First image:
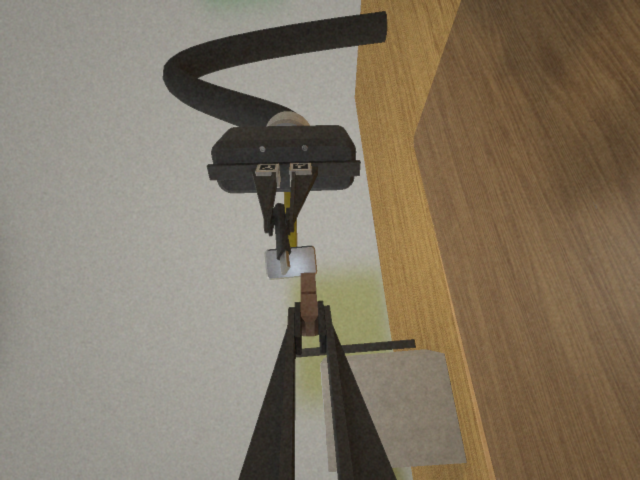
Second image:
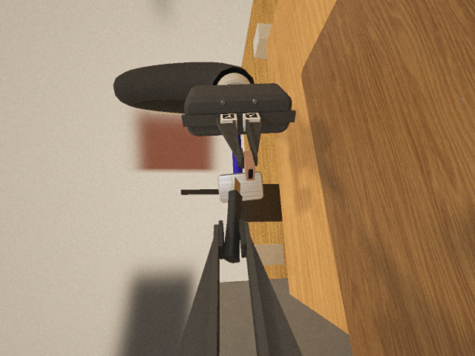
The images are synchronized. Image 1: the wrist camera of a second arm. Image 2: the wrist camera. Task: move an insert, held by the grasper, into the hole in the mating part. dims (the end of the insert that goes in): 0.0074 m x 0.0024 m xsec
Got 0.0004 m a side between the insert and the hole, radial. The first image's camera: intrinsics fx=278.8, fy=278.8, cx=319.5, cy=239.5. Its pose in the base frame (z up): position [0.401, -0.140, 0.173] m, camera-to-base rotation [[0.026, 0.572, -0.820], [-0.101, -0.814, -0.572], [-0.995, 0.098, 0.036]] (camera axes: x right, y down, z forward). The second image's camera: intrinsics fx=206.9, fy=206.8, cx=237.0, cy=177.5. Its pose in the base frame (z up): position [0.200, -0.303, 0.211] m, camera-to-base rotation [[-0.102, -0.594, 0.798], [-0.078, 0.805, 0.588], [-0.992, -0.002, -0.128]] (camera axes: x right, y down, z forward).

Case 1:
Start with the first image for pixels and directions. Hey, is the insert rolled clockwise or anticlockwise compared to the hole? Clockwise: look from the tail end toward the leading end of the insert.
Anticlockwise
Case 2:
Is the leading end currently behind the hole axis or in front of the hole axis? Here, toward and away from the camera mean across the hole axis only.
Behind
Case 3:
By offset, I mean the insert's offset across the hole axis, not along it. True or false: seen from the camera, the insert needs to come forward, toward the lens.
True
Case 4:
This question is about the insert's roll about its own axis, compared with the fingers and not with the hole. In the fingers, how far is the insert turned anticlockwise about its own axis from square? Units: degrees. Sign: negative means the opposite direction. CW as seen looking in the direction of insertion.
28
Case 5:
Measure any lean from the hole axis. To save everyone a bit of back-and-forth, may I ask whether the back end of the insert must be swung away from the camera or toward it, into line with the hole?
Away
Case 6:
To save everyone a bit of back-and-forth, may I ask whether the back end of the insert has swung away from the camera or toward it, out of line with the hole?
Toward
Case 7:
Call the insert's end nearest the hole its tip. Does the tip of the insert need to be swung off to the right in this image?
No.
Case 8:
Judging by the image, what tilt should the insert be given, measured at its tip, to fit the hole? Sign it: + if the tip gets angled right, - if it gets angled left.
-8°
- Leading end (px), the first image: (285, 270)
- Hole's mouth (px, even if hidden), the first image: (308, 282)
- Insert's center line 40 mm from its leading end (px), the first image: (279, 215)
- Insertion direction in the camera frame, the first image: [0.06, 0.57, -0.82]
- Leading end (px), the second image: (236, 180)
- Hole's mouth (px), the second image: (250, 174)
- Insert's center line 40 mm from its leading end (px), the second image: (231, 247)
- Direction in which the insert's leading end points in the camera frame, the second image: [0.05, -0.78, 0.63]
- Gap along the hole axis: 18.1 mm
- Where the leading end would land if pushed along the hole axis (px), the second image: (234, 164)
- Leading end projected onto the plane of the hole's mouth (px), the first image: (284, 297)
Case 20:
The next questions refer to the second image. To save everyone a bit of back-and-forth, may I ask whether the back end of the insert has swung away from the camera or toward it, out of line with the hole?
Away
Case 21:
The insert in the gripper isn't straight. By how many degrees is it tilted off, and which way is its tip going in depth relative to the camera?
14°, tip toward the camera
